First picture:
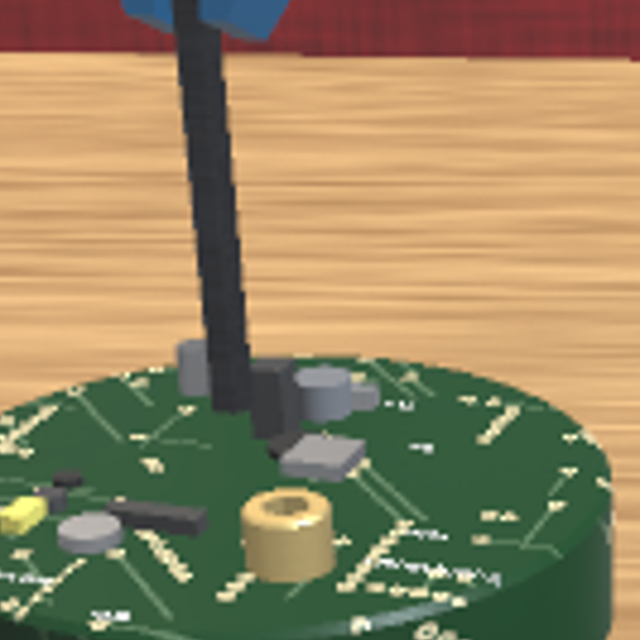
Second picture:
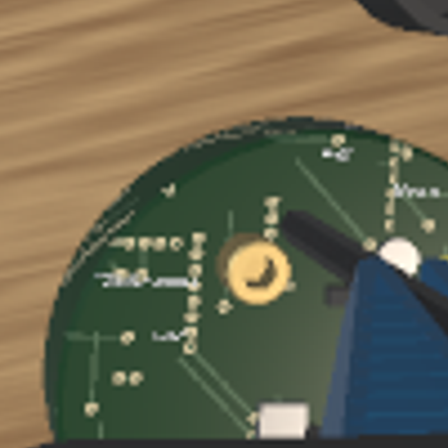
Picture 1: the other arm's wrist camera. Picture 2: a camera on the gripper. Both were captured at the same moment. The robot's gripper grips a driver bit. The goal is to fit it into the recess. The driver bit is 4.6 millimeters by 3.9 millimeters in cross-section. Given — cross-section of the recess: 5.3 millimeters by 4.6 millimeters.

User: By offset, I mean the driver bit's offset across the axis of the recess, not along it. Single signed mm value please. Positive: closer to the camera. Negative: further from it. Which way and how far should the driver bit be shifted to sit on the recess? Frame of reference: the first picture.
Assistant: -8
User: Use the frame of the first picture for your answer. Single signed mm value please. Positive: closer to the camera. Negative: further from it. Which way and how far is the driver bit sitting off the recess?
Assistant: 8
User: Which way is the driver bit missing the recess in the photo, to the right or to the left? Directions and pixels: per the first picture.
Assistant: It's missing it to the left.
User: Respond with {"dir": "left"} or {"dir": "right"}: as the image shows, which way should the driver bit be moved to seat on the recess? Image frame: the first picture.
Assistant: {"dir": "right"}
